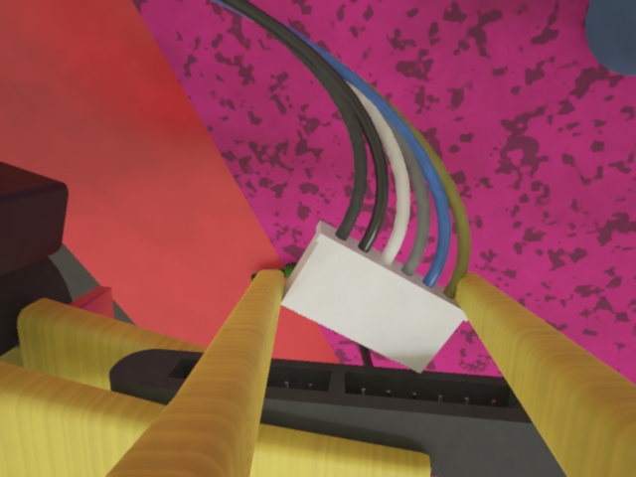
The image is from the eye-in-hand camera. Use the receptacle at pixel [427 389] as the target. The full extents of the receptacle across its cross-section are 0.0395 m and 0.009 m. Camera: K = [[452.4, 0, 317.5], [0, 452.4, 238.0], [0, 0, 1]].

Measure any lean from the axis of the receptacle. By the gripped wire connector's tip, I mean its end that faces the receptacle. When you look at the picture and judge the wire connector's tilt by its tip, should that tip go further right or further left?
The tip should go further right.
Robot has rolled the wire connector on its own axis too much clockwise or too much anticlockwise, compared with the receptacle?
anticlockwise
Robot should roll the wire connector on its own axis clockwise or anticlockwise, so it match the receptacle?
clockwise
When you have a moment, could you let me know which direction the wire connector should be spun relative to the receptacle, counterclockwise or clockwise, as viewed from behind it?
Clockwise
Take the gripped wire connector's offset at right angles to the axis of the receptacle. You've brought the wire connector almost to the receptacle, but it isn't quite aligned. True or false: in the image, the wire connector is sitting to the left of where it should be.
True
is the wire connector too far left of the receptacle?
yes
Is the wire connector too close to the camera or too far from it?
Too far
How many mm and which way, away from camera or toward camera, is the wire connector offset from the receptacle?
5.5 mm away from the camera.
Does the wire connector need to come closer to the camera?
Yes.
